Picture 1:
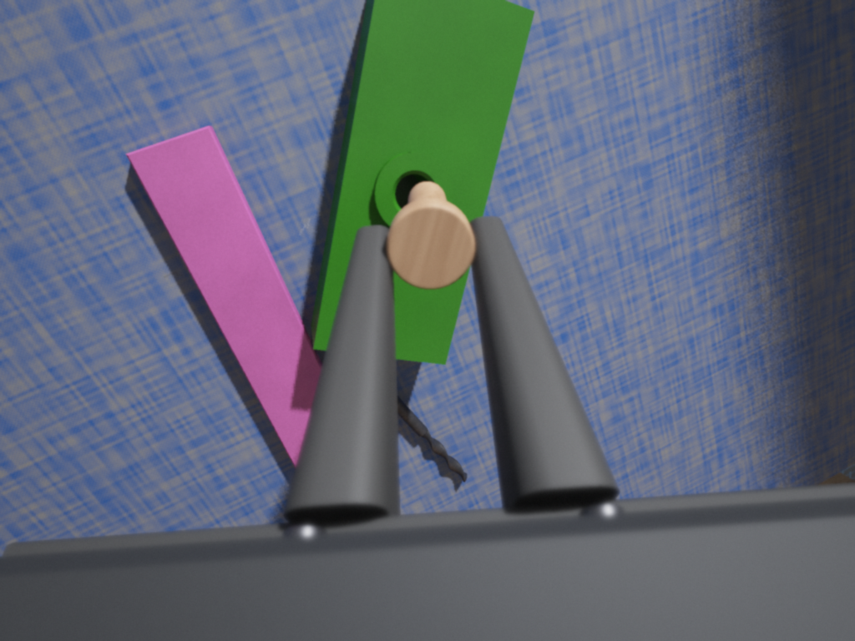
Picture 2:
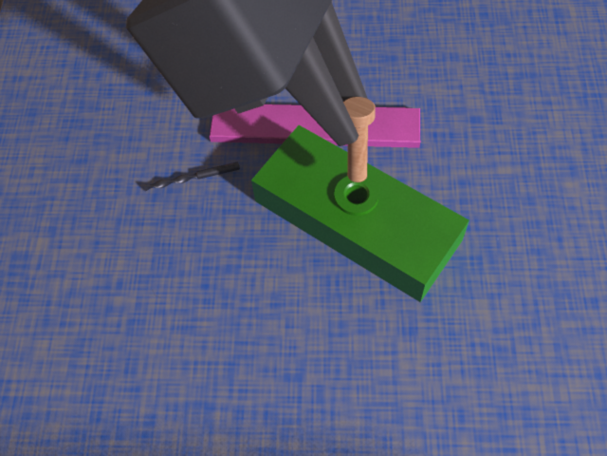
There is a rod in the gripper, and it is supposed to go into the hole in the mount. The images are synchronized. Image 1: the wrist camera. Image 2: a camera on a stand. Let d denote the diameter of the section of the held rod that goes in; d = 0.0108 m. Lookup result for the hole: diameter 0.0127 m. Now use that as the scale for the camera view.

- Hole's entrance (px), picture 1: (415, 194)
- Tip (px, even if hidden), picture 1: (426, 199)
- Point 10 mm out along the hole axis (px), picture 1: (422, 197)
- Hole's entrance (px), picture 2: (356, 193)
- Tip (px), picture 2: (357, 177)
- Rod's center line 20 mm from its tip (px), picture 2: (357, 150)
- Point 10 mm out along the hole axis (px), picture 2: (357, 184)
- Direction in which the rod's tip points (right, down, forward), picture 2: [0.05, 0.67, 0.74]
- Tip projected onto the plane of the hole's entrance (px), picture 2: (356, 192)
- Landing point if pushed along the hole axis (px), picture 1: (414, 195)
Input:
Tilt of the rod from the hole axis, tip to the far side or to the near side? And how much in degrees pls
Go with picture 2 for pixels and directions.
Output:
15° to the near side
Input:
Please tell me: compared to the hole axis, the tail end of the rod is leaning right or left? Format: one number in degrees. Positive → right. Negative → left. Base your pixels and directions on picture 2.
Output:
-2
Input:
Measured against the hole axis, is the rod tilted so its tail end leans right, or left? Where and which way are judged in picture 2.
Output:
Left
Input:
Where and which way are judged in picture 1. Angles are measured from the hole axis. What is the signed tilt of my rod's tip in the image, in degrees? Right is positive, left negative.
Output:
13°
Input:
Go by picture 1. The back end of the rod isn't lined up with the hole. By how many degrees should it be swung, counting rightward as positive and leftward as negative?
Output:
+13°
